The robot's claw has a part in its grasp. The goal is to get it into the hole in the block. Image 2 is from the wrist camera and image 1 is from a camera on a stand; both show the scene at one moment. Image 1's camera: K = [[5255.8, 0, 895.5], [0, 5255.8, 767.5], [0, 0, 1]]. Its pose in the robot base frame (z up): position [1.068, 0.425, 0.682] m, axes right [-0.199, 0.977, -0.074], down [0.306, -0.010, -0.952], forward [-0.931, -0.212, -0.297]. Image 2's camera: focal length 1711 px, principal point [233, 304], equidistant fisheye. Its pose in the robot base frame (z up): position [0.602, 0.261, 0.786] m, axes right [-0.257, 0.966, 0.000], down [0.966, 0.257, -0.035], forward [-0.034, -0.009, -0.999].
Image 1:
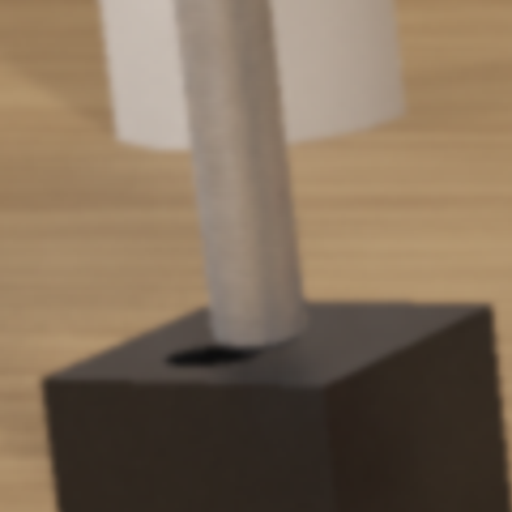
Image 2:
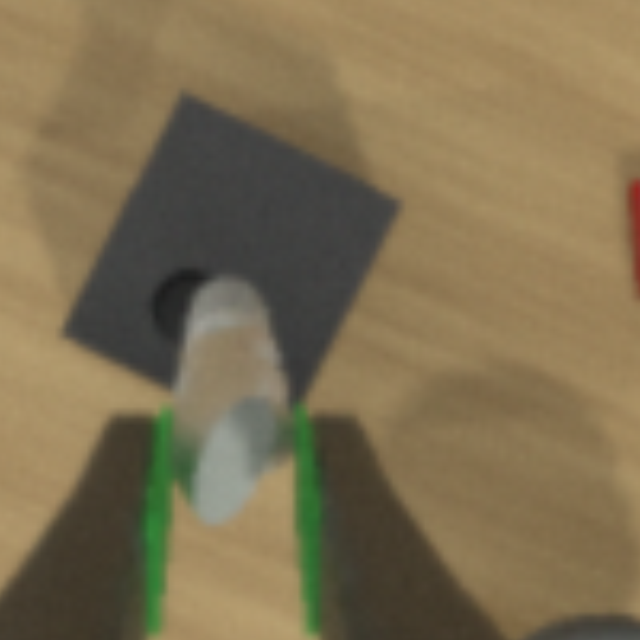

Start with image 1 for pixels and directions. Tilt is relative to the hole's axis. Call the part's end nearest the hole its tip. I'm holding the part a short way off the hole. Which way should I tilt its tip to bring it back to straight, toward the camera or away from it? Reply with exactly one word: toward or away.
toward
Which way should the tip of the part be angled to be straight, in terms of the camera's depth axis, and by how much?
Toward the camera, 6.9°
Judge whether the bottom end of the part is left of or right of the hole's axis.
right
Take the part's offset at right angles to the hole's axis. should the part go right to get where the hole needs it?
no
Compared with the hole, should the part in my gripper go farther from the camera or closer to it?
It should go farther from the camera.
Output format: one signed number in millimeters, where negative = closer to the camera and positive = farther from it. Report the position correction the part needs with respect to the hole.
1.4
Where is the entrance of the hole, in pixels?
[213, 355]
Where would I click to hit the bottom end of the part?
[261, 338]
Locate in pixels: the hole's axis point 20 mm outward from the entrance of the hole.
[190, 151]
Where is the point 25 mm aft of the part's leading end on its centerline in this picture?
[232, 88]
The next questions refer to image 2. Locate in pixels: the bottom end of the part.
[228, 314]
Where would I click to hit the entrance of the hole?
[189, 307]
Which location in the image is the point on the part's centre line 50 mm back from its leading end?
[230, 362]
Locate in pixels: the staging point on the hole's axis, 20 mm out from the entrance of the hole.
[184, 301]
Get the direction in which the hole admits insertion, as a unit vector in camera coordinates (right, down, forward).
[0.00, 0.04, 1.00]
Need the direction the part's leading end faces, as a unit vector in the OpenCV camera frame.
[-0.01, -0.08, 1.00]
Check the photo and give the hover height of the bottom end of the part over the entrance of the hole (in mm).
1.5 mm
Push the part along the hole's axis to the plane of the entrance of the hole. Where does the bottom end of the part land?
[228, 315]
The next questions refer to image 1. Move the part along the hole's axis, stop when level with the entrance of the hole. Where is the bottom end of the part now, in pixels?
[262, 353]
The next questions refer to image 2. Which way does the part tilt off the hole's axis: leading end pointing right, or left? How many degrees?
left, 0.4°
